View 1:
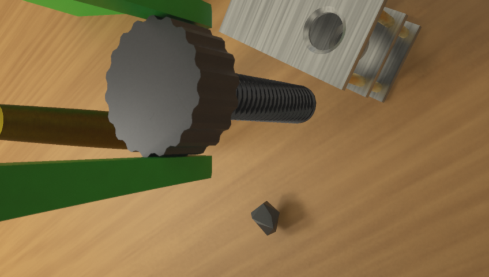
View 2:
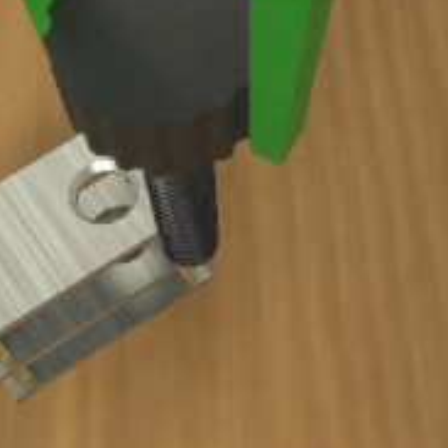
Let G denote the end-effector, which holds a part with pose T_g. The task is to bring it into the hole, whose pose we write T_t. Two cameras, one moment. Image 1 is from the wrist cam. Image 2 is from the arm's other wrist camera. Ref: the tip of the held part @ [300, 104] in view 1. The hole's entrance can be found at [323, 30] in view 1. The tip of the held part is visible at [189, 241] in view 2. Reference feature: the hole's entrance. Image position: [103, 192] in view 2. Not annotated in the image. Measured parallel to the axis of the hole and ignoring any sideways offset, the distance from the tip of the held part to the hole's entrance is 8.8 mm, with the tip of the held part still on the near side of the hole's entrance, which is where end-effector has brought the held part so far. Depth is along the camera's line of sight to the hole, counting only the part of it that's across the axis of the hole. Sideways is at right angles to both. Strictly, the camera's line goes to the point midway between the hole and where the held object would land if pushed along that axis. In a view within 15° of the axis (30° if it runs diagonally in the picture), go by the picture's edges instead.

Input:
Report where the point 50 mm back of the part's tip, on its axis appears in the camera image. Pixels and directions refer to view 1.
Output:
[222, 95]

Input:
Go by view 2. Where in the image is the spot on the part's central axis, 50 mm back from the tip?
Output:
[173, 134]

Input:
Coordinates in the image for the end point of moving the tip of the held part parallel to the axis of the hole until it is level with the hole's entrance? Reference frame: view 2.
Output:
[193, 256]

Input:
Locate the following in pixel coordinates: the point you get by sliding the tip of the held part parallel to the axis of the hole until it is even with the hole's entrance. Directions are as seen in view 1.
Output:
[310, 106]

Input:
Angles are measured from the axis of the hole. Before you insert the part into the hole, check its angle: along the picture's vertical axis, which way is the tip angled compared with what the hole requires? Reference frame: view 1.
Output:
Up

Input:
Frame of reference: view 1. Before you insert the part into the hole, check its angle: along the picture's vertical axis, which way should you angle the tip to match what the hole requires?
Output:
Down

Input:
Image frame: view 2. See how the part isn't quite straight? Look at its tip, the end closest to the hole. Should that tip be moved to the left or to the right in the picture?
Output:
Right

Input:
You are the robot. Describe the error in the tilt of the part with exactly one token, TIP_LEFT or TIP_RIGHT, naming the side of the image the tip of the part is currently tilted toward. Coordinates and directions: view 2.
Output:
TIP_LEFT
